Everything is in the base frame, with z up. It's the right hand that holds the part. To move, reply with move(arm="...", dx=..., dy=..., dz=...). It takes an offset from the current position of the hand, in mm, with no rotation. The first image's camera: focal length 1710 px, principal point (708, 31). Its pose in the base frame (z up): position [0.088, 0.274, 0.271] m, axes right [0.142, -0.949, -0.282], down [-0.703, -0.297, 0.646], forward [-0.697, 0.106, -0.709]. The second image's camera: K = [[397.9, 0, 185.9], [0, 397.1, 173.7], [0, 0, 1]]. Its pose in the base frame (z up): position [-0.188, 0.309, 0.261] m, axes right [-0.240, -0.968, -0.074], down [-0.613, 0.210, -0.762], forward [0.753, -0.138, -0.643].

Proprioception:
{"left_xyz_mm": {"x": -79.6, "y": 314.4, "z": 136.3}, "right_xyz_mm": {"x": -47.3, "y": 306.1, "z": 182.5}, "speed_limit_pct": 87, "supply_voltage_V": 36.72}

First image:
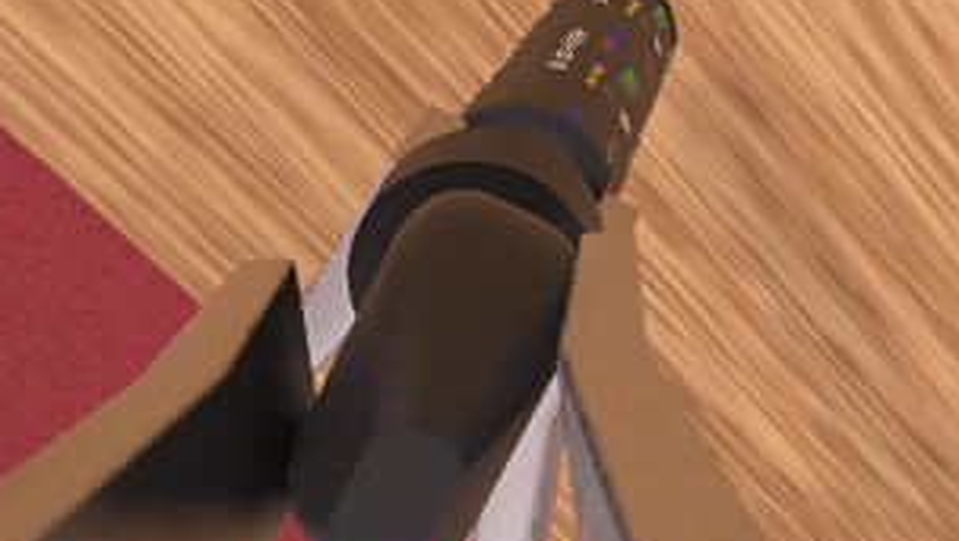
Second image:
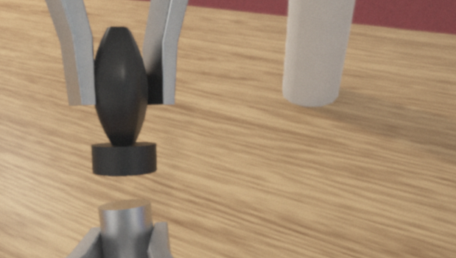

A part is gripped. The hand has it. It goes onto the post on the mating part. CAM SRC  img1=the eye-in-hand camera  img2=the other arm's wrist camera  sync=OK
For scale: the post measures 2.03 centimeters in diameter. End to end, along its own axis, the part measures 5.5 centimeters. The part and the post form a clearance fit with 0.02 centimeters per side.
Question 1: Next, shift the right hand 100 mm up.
move(arm="right", dx=0.0, dy=0.0, dz=100.0)
